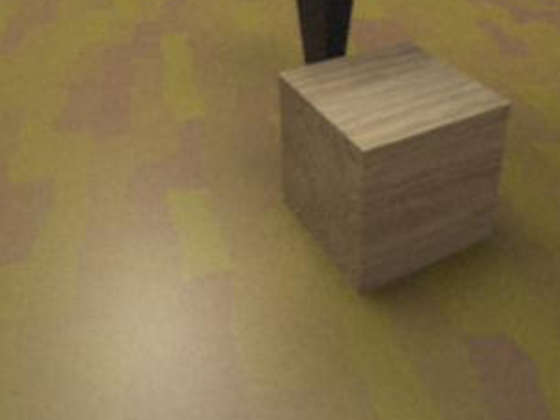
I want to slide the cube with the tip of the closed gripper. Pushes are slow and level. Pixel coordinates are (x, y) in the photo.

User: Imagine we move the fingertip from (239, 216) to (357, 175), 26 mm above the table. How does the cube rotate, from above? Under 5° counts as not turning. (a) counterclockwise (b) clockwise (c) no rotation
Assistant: c
